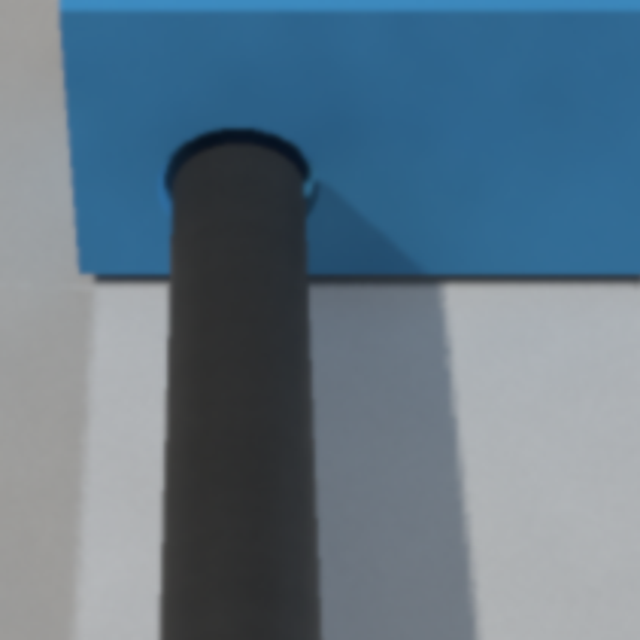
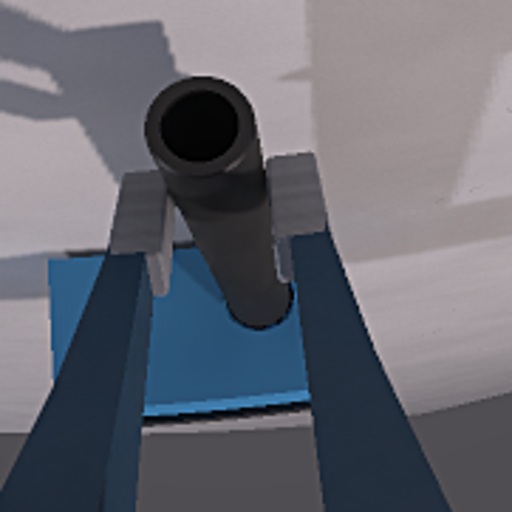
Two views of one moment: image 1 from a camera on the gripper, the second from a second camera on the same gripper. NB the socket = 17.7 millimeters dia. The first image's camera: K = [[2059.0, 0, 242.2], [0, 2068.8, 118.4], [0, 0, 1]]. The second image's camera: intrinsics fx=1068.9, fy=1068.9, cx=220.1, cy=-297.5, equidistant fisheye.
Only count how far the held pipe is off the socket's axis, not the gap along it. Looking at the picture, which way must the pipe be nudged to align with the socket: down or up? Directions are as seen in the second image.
Up
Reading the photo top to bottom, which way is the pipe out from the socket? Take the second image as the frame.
Toward the bottom
